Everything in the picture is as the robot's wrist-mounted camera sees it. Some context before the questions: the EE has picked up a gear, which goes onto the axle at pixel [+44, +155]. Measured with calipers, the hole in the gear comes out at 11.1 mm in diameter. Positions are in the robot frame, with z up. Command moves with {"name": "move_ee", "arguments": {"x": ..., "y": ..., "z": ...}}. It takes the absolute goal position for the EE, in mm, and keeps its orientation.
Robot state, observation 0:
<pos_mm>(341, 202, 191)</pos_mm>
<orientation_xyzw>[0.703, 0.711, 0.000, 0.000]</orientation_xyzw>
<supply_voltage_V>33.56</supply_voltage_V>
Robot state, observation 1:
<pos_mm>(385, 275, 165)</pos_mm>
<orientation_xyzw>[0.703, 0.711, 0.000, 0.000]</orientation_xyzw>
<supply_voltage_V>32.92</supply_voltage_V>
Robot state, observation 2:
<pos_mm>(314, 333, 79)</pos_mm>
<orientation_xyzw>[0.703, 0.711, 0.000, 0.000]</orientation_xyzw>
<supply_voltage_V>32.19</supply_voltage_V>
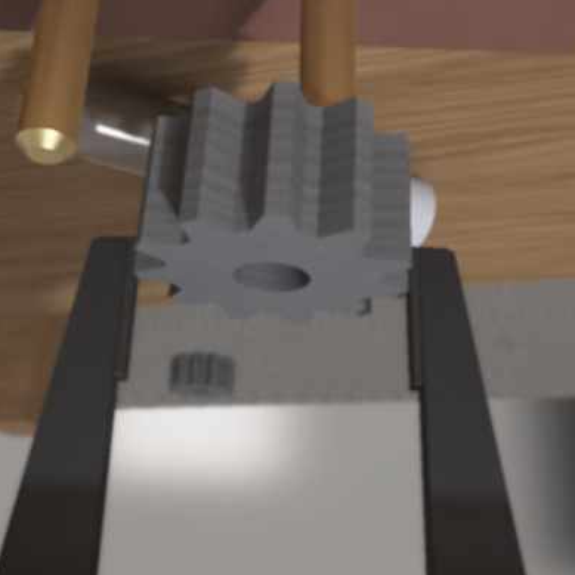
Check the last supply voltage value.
32.19 V

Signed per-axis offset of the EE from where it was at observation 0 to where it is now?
(-27, 131, -112)

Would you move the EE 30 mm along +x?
{"name": "move_ee", "arguments": {"x": 344, "y": 333, "z": 79}}
